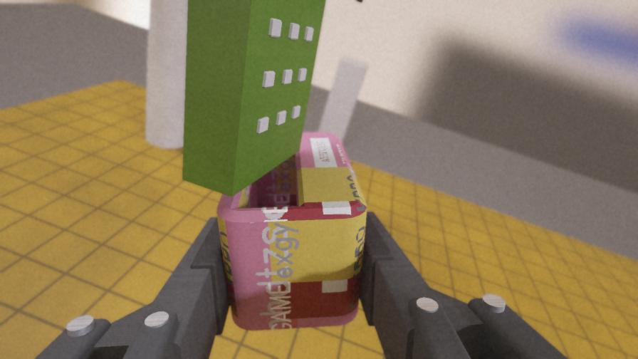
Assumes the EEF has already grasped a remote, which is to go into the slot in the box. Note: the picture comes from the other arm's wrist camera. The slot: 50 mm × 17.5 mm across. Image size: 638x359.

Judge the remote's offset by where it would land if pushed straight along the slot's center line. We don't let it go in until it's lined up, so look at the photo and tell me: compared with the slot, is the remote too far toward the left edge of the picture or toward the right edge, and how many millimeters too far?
Toward the left edge, 7 mm
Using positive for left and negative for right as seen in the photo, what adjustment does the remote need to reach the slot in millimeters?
-7 mm
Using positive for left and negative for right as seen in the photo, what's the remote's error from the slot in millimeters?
+7 mm
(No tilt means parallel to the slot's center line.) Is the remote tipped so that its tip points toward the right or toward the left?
Its tip points toward the left.
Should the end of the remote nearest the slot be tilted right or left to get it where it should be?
right
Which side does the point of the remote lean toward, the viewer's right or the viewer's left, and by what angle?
The viewer's left, 11°
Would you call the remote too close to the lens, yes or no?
Yes
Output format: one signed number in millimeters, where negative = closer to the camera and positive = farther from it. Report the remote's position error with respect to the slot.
-6
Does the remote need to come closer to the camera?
No.
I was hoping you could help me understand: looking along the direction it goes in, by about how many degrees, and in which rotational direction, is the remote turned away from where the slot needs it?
23° clockwise
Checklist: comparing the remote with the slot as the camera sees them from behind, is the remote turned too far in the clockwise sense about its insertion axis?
Yes
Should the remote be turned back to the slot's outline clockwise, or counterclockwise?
counterclockwise
